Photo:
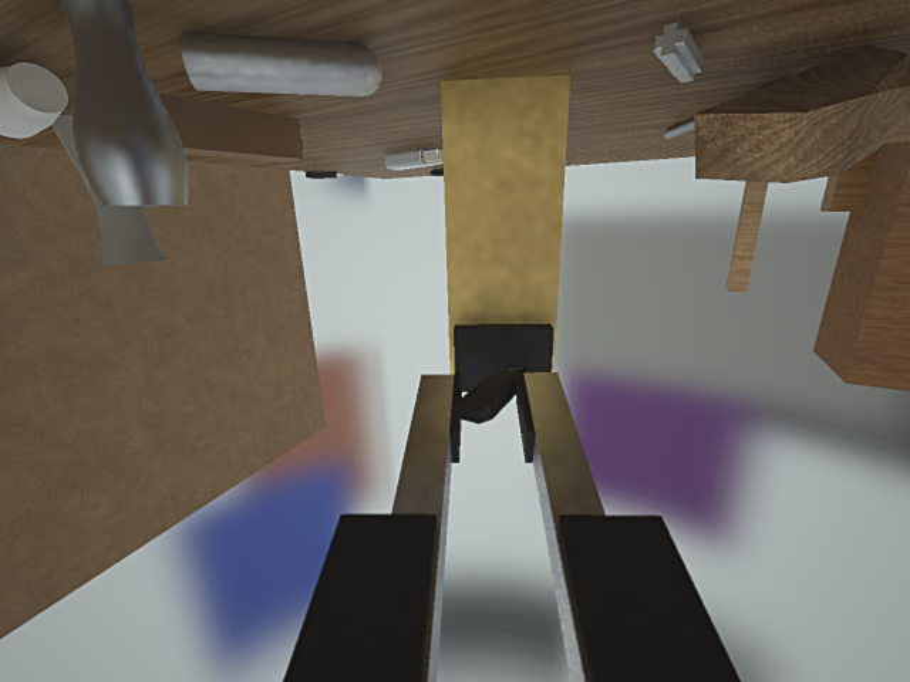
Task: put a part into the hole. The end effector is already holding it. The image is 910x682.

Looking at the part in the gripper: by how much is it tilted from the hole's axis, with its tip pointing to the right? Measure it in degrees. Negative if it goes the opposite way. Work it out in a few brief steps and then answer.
Tip at (515, 372)
30 mm back along its center line: (482, 403)
If it were straight, that would be at (523, 407)
The difference has a component of 39.5 px to the left
At about 2.9 px/mm, that's 39.5 / 2.9 = 13.6 mm
Its rear end leans asin(13.6 / 30) = 27° that way, so its tip points to the right
So: 27
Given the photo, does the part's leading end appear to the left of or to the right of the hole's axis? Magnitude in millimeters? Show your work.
Tip at (515, 372), hole at (516, 369)
Gap along the axis ≈ 3.9 mm
Pushed straight in, it lands at (514, 369)
Its miss has a component of 2.2 px to the left
Scale that way ≈ 2.39 px/mm
Offset = 2.2 / 2.39 = 0.9 mm
So: 0.9 mm left
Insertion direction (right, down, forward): [0.05, -0.31, 0.95]
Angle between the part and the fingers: 29 degrees
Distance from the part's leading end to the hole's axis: 0.9 mm
